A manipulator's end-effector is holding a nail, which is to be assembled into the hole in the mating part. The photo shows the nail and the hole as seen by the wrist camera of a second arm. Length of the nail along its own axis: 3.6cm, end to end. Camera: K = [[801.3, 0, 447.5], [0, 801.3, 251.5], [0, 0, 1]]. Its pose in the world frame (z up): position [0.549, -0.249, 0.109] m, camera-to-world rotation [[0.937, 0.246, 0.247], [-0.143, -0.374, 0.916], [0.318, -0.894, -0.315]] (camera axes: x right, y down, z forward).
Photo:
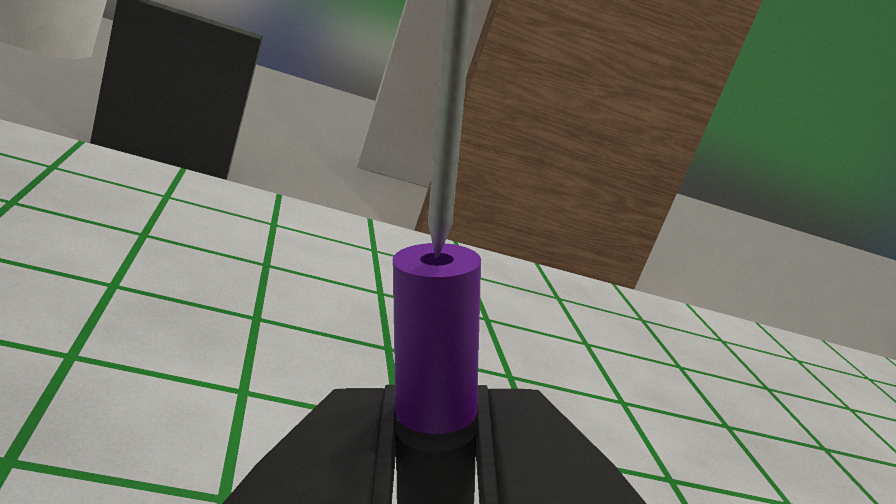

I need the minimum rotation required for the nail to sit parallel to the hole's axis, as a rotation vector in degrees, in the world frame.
[0, -4, 0]
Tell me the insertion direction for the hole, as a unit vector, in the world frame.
[0.31, 0.00, -0.95]
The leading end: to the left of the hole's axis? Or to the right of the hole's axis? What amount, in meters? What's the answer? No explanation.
0.0000 m
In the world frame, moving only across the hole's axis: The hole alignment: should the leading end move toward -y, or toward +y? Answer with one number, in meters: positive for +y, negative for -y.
0.0000
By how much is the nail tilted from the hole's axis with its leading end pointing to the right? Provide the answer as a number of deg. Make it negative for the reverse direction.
-4
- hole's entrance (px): (436, 259)
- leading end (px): (436, 257)
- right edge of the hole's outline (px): (453, 259)
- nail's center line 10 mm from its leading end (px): (448, 126)
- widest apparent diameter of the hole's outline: 34 px
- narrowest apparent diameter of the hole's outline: 13 px
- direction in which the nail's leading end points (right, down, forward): [-0.09, 0.93, 0.36]
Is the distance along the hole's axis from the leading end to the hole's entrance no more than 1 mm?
yes
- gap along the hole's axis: 0.0002 m
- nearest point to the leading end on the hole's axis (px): (436, 257)
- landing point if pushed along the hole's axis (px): (436, 259)
